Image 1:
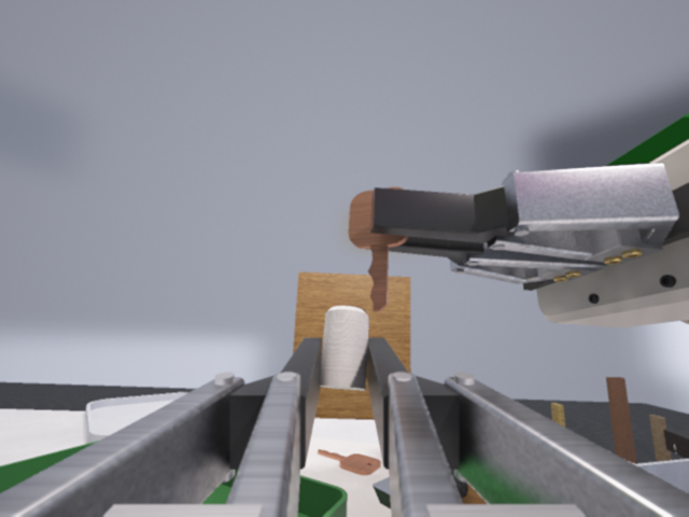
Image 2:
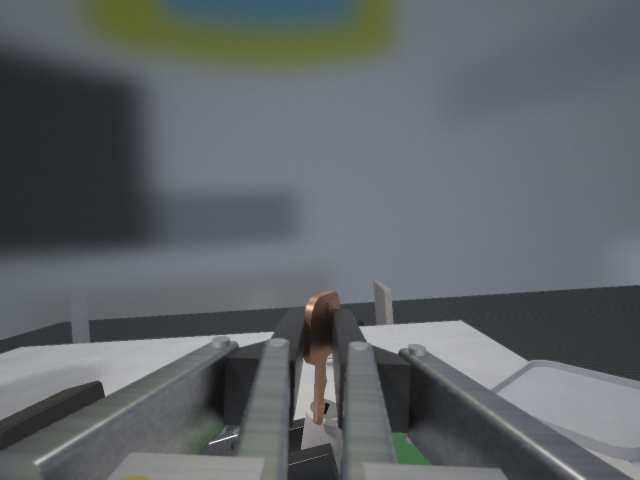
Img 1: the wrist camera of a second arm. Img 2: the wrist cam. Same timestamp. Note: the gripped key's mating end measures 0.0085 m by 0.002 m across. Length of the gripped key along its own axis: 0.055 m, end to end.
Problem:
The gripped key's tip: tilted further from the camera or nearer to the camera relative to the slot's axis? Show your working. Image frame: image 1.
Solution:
Tip at [376, 311]
30 mm back along its center line: [378, 241]
If it were straight, that would be at [378, 244]
The difference has a component of 3.2 px nearer to the camera
At about 1.08 px/mm, that's 3.2 / 1.08 = 3.0 mm
Its rear end leans asin(3.0 / 30) = 6° that way, so its tip points further from the camera
Final answer: further

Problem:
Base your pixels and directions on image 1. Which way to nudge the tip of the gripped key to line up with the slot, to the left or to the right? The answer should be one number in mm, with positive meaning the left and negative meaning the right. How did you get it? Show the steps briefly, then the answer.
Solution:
Tip at [376, 311], slot at [348, 311]
Gap along the axis ≈ 0.3 mm
Pushed straight in, it lands at [376, 312]
Its miss has a component of 28.5 px to the right
Scale that way ≈ 2.5 px/mm
Offset = 28.5 / 2.5 = 11.4 mm
Final answer: 11.4

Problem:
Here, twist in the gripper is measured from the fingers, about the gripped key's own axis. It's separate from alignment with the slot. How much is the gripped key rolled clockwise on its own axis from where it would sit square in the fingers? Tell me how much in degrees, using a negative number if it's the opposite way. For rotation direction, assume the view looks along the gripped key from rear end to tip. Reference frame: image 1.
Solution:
26

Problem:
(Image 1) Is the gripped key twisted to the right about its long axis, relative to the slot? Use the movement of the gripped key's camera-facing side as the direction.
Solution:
no
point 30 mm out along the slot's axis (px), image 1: [352, 244]
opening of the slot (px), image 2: [325, 408]
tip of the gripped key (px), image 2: [319, 423]
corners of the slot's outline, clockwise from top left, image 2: [325, 402], [330, 404], [325, 414], [320, 413]
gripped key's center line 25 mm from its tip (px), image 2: [321, 364]
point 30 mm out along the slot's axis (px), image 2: [334, 344]
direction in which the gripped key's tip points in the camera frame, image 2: [-0.04, 1.00, 0.02]
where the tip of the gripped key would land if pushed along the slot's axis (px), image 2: [319, 423]

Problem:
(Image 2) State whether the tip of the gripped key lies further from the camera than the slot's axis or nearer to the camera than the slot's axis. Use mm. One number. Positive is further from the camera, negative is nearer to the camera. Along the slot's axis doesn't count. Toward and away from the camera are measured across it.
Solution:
-11.3

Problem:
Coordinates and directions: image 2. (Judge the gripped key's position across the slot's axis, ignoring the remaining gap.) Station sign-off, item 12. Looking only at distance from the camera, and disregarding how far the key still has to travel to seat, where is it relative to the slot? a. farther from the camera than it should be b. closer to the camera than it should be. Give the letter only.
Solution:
b
